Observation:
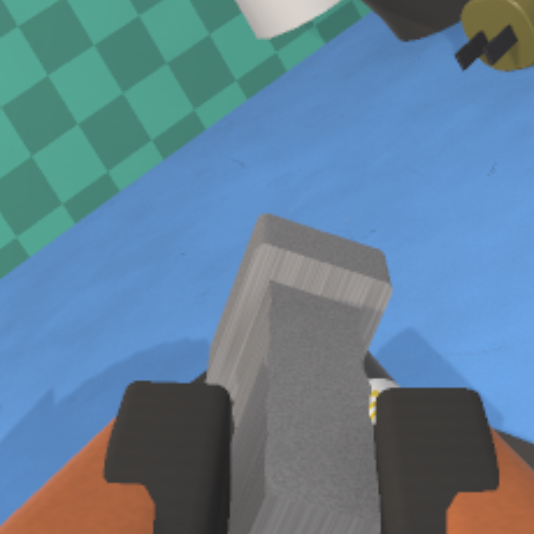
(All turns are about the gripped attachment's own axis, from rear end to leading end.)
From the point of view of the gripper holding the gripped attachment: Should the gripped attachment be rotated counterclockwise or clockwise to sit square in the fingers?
counterclockwise
